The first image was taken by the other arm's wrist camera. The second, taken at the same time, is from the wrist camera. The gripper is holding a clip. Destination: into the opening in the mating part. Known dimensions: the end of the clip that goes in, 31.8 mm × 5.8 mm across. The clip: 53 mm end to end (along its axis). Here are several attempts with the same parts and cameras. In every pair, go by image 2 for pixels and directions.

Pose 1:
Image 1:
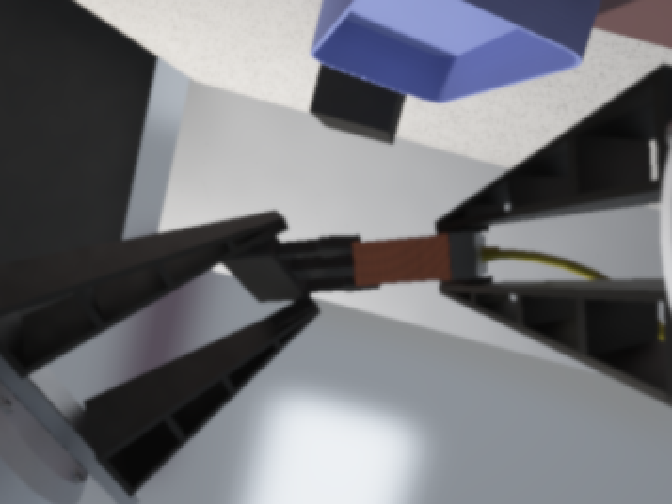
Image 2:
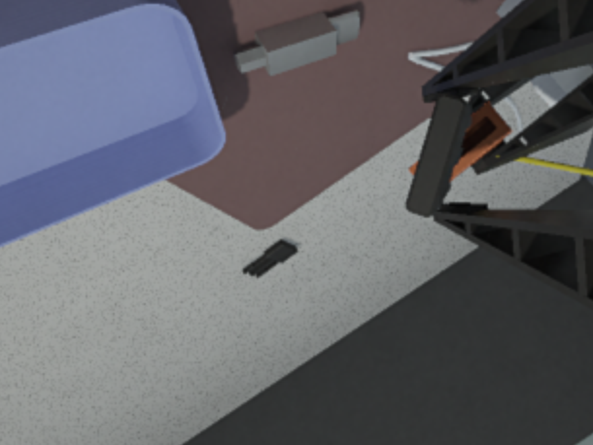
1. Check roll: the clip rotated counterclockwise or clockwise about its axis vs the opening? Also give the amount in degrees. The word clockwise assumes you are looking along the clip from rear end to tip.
33° counterclockwise

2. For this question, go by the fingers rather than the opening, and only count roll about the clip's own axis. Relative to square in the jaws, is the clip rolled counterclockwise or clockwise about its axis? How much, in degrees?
22° clockwise

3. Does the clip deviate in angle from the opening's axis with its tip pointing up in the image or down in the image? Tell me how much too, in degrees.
0°

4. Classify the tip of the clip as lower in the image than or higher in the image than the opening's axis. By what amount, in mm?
1.5 mm lower

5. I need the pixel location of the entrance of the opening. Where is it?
(458, 149)

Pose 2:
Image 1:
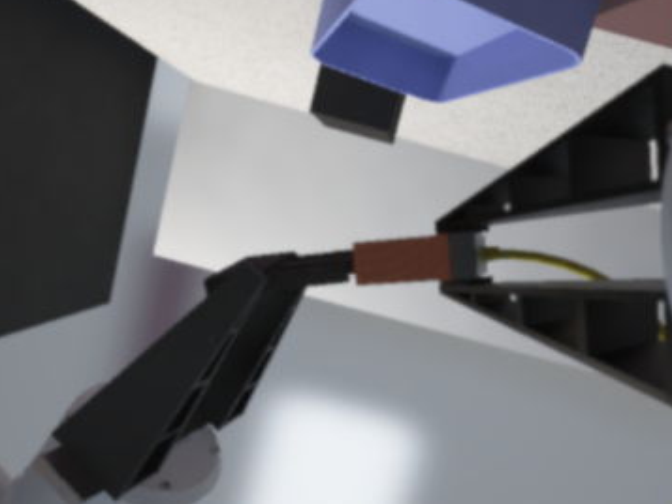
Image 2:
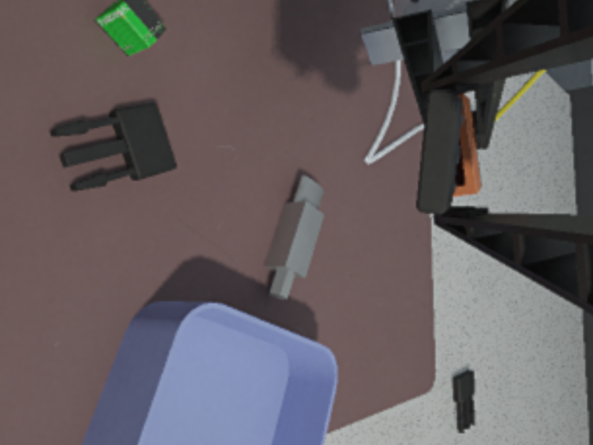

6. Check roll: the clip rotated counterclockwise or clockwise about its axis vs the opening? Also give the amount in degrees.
14° clockwise

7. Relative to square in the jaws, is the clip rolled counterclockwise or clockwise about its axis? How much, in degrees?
11° clockwise

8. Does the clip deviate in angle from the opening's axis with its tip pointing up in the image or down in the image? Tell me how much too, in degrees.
1° down

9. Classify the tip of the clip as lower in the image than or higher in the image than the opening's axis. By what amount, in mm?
3.1 mm lower

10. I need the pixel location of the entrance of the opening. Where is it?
(452, 145)

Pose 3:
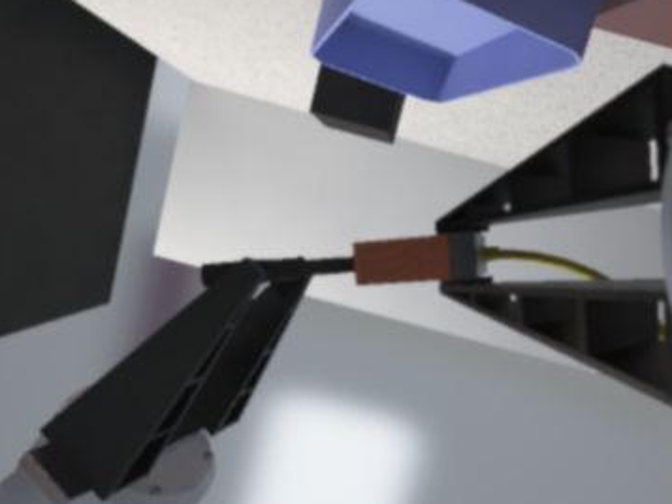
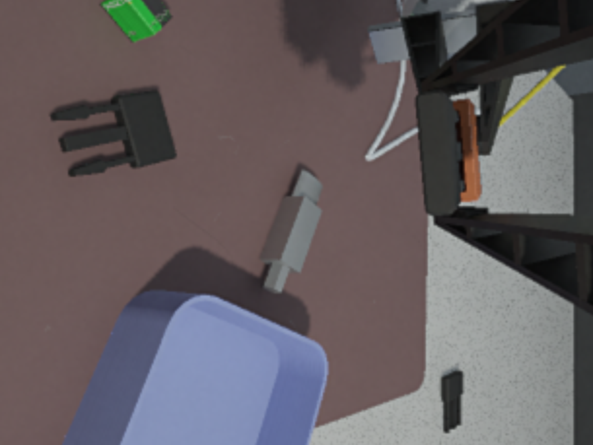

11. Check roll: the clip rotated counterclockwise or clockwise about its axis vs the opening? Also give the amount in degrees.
0°

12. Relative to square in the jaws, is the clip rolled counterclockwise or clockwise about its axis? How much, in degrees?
0°

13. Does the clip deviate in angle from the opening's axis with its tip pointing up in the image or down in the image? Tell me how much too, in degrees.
0°

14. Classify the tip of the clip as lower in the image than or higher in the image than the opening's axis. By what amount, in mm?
0.0 mm

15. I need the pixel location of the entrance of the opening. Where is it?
(454, 151)

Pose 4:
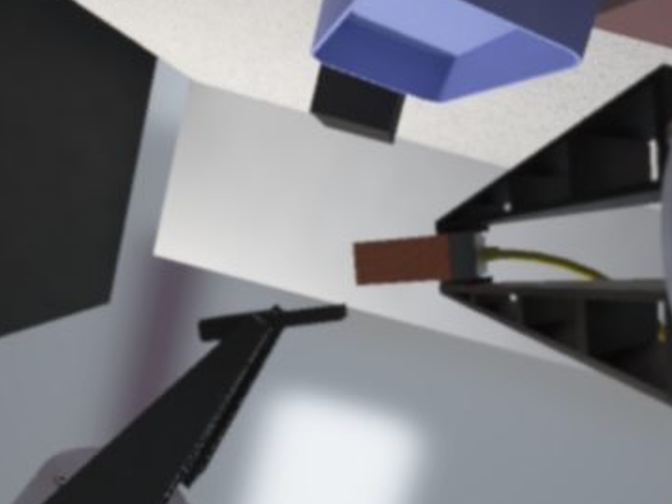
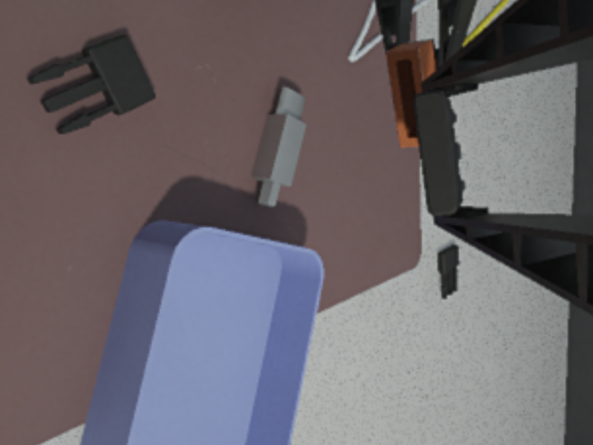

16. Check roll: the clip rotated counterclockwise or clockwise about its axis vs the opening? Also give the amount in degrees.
2° counterclockwise

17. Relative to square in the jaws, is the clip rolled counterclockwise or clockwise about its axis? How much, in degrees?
2° counterclockwise

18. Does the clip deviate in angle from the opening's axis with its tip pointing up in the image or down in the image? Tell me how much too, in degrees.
16° down

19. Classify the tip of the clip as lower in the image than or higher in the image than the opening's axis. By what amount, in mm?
15.1 mm lower

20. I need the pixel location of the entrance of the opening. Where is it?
(409, 99)

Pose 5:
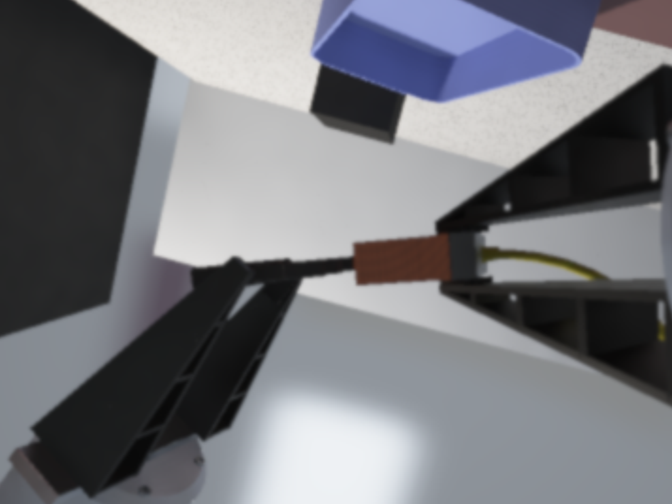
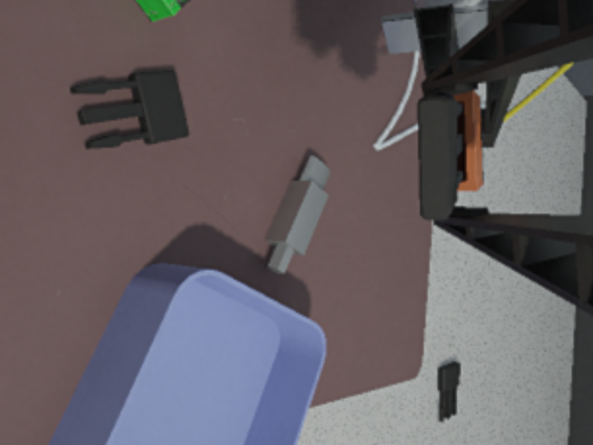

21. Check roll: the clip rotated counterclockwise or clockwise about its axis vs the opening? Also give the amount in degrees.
2° clockwise

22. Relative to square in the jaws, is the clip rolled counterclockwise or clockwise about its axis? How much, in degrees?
5° clockwise

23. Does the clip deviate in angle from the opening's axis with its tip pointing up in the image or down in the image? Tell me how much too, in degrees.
6° up

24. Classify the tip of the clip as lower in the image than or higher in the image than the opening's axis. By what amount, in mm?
0.3 mm lower

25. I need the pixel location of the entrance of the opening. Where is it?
(457, 141)
